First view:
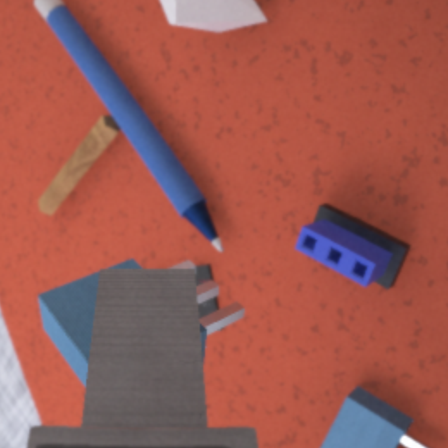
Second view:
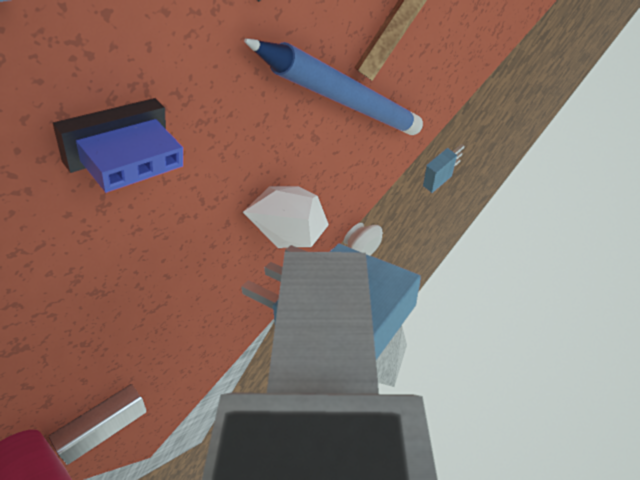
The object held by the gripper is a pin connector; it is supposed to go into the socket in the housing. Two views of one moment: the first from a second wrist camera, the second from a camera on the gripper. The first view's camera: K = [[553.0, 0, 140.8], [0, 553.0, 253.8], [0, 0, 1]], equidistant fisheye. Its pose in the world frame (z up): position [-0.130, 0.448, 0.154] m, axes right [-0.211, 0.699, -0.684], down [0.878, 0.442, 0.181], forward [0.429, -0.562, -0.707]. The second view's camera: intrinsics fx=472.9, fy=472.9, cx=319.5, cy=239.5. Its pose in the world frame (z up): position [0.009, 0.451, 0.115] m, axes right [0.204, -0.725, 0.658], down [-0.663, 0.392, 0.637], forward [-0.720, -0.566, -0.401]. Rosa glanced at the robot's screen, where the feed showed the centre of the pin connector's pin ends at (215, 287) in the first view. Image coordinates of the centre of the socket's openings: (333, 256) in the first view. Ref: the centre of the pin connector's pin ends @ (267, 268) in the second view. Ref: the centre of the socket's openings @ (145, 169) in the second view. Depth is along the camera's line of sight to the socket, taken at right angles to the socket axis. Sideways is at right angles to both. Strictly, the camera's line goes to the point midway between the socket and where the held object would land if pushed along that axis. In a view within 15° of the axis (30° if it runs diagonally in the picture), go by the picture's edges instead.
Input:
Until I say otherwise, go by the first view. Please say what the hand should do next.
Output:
Swing the pin connector's back end 2.1° up in the image and 20.5° toward the camera, pivoting on its tip. Move the pin connector 4 mm down in the image and 5 mm toward the camera. Then slide it straight in.
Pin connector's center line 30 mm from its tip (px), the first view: (84, 344)
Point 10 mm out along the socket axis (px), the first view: (318, 263)
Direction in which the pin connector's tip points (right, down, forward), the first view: [0.85, -0.33, 0.42]
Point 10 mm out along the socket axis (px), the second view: (164, 191)
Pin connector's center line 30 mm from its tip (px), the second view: (379, 318)
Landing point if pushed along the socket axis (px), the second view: (166, 159)
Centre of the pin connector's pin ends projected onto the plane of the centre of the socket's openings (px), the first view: (312, 248)
